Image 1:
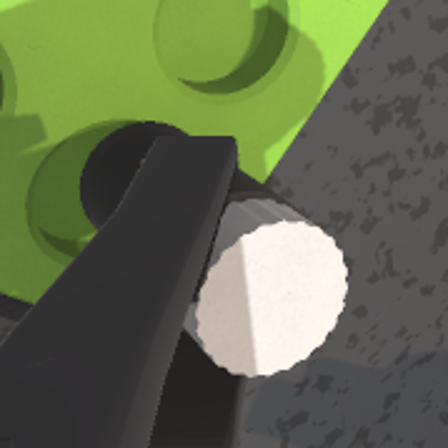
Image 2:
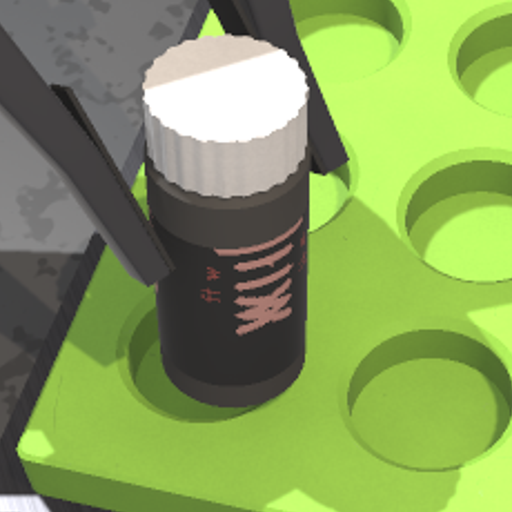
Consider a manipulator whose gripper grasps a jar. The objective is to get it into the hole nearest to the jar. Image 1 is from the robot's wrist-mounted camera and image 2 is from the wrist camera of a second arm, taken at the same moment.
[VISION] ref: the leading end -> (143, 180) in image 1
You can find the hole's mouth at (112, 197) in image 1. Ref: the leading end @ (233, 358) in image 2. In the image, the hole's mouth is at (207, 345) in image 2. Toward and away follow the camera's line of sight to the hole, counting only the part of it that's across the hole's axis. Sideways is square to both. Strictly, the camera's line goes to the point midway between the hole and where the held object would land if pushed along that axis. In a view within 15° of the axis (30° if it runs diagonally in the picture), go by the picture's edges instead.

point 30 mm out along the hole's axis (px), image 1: (167, 255)
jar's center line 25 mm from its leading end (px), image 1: (181, 215)
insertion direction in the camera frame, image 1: [-0.62, -0.36, 0.70]
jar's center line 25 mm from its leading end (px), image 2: (231, 271)
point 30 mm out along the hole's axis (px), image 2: (188, 253)
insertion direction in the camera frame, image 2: [0.04, 0.51, 0.86]
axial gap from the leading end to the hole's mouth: 1.8 mm
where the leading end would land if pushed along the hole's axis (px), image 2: (234, 363)
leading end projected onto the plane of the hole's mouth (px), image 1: (139, 177)
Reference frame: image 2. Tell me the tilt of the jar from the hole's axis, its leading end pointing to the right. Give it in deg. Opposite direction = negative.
-6
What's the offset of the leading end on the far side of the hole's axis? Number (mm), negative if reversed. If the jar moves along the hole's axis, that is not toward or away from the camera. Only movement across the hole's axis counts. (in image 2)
-5.6
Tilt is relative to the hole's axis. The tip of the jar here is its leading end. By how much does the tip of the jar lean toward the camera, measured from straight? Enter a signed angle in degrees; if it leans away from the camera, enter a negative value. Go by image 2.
5°
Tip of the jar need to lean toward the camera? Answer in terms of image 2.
No
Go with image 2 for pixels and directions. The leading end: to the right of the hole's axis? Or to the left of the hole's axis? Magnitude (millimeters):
4.7 mm right
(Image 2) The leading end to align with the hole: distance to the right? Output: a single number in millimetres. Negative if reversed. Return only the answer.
-4.7
